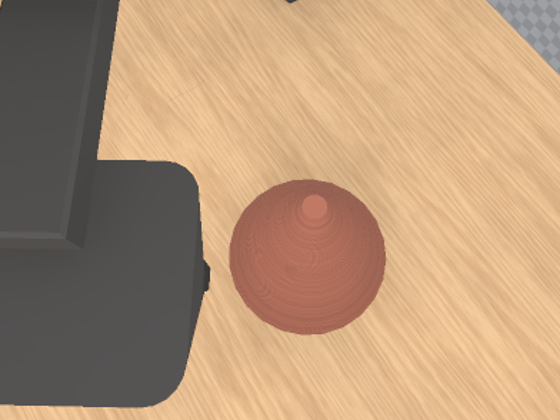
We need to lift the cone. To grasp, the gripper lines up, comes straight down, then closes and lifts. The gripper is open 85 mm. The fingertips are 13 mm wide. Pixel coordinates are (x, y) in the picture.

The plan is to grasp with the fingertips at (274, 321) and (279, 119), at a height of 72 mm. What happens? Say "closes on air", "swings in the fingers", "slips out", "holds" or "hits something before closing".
slips out
